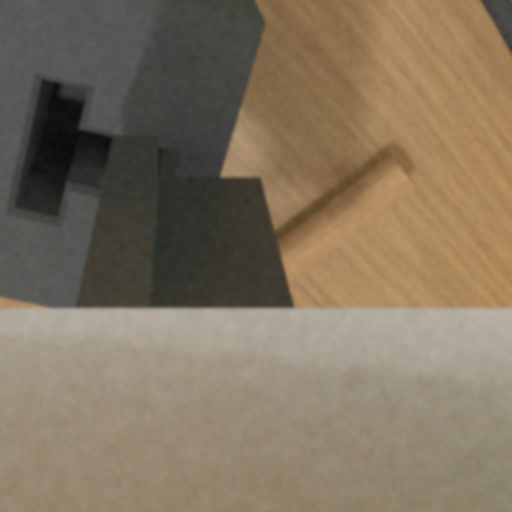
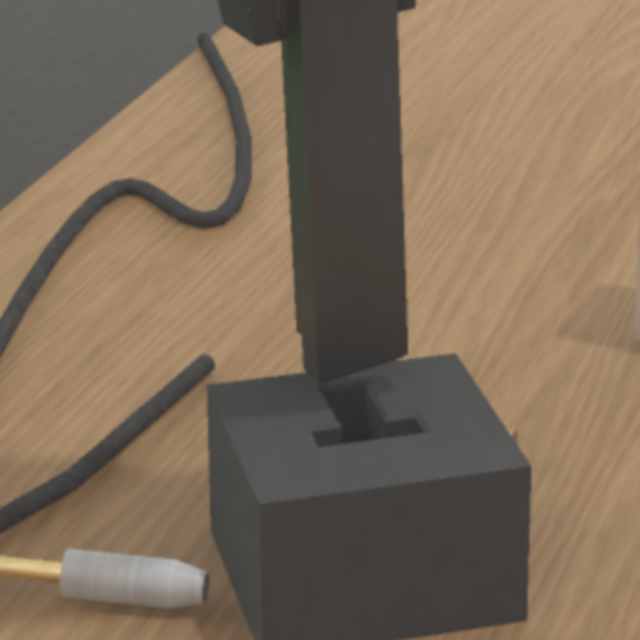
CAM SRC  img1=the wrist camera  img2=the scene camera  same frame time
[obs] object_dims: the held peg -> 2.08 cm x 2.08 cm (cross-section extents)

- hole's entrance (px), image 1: x=96, y=163
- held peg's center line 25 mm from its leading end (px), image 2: x=333, y=242
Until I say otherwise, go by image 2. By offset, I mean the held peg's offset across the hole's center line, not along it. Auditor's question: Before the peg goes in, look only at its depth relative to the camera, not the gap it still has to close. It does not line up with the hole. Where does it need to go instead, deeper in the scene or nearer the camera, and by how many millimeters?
Nearer the camera, 13.4 mm
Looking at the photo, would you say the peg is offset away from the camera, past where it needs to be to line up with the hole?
Yes
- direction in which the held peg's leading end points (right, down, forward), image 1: [0.00, -0.29, 0.96]
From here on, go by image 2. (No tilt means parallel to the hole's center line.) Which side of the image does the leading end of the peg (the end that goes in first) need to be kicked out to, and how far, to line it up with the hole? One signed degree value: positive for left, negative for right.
2°
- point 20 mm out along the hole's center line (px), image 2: x=357, y=321
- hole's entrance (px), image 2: x=358, y=411
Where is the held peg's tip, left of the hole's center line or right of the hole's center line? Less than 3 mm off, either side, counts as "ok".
left
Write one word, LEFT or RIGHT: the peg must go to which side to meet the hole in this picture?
RIGHT
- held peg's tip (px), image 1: x=187, y=200
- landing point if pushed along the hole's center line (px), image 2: x=338, y=379
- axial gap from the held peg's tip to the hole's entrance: 6.2 mm
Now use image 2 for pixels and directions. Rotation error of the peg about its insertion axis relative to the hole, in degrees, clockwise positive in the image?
-14
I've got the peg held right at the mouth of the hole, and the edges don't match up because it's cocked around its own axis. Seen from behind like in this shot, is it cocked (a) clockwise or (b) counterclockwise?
b
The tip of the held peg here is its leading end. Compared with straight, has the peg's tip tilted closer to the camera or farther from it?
Farther from the camera.
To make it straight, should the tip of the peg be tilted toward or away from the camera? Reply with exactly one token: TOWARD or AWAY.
TOWARD
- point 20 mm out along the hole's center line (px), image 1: x=84, y=224
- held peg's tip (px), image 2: x=338, y=352
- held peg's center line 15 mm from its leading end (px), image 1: x=188, y=246
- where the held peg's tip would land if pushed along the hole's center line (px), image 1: x=186, y=182
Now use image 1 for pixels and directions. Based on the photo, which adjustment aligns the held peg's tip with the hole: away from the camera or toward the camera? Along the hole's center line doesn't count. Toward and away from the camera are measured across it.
toward
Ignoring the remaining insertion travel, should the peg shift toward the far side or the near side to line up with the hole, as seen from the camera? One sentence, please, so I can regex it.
It should shift toward the near side.
